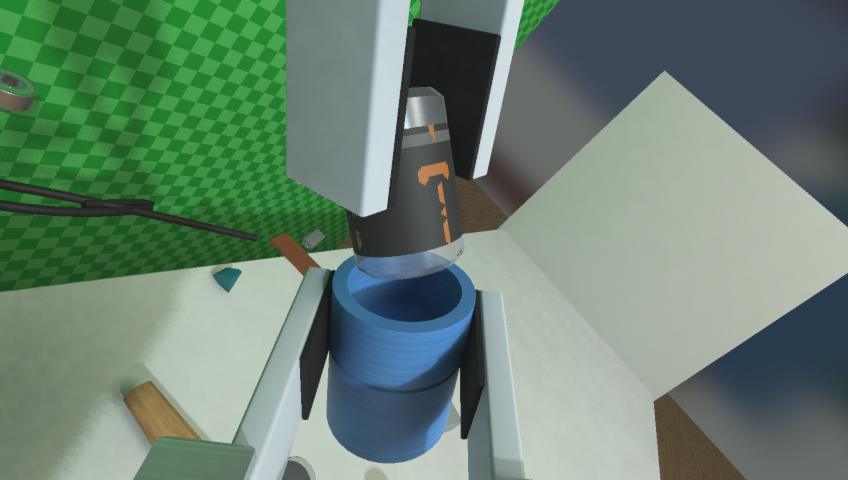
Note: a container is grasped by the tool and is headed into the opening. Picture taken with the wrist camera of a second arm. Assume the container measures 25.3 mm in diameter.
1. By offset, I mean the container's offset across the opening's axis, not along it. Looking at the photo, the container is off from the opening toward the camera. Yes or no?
Yes
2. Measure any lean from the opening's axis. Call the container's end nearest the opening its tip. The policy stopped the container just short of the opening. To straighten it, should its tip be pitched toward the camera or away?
Its tip should be pitched away from the camera.
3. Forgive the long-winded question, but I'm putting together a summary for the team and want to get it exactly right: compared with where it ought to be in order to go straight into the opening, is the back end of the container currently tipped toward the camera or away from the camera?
Away
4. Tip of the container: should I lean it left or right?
Left.
